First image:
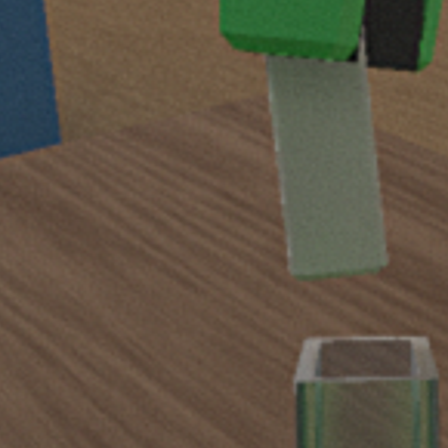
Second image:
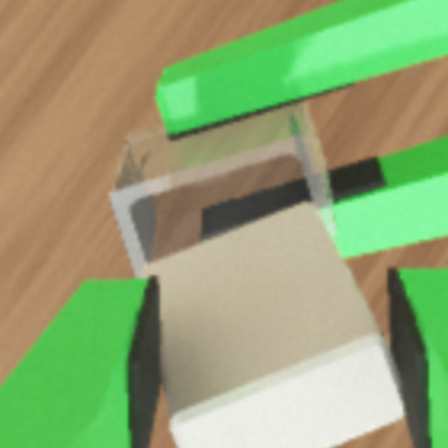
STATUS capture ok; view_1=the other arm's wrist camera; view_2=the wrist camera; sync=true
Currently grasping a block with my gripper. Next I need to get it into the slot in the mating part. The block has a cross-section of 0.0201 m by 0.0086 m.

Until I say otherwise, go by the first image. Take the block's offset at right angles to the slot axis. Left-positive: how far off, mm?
2.5 mm
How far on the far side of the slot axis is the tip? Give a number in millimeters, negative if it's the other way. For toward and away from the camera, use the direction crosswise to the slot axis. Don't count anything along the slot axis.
-1.1
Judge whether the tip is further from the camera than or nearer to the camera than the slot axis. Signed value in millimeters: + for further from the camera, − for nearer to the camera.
-1.1
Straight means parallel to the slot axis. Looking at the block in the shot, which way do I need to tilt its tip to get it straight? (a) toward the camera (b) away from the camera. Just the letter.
a
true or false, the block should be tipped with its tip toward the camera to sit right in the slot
true
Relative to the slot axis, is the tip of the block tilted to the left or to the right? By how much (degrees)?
right, 5°
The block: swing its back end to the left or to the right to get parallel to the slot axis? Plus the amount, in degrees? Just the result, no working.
right, 5°
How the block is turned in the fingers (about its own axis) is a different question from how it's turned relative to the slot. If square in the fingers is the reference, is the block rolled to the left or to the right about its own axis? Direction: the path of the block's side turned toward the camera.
right
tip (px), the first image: (337, 253)
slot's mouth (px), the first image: (366, 356)
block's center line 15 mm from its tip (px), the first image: (319, 95)
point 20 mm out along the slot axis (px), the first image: (361, 146)
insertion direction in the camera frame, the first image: [0.02, 1.00, -0.02]
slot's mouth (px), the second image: (223, 213)
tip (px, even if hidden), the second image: (238, 265)
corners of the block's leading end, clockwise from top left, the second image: (146, 268), (307, 204), (328, 262), (169, 326)
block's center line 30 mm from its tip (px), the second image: (290, 412)
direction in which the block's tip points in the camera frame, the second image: [-0.14, -0.17, 0.98]
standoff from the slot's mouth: 10.0 mm
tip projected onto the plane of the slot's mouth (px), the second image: (239, 231)
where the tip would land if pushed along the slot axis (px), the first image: (339, 359)
